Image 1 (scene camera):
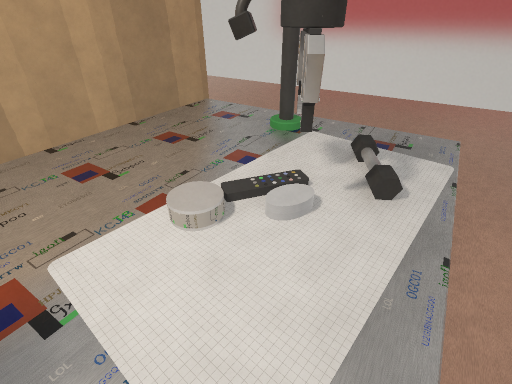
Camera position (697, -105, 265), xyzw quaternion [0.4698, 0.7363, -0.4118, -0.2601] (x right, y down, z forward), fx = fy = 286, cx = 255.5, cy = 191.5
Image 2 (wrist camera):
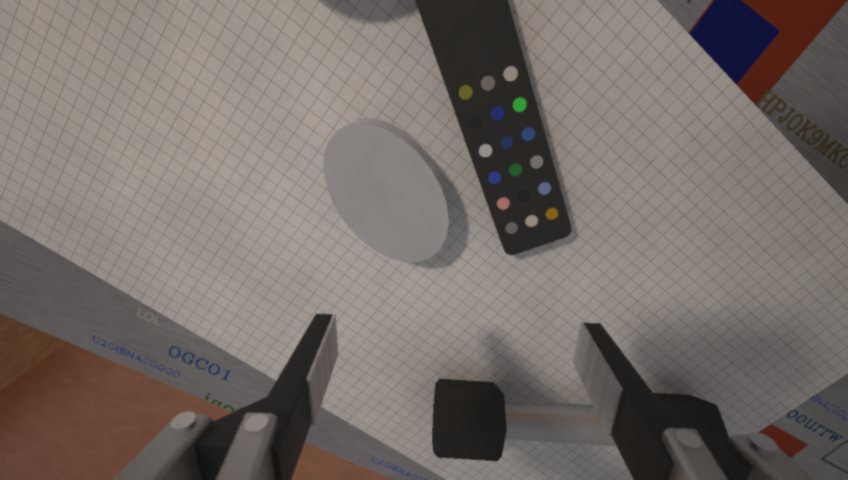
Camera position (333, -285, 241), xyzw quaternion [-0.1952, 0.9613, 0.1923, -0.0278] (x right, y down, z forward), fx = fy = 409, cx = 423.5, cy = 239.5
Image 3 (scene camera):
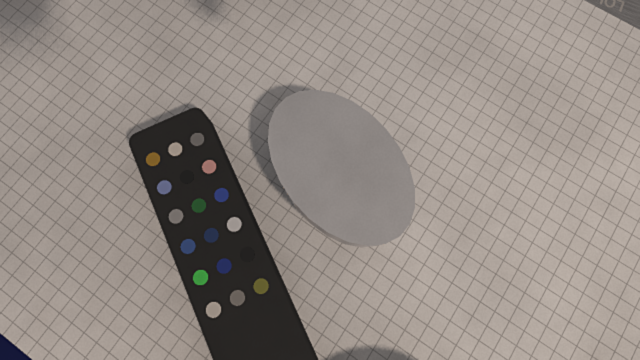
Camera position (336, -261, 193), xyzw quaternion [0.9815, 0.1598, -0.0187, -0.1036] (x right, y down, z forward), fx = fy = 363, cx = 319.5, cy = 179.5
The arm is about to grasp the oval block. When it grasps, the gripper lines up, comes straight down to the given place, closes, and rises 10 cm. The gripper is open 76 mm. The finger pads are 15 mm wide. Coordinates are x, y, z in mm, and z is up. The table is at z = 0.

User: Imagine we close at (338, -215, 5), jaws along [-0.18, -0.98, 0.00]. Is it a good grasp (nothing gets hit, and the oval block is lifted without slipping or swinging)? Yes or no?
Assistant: Yes
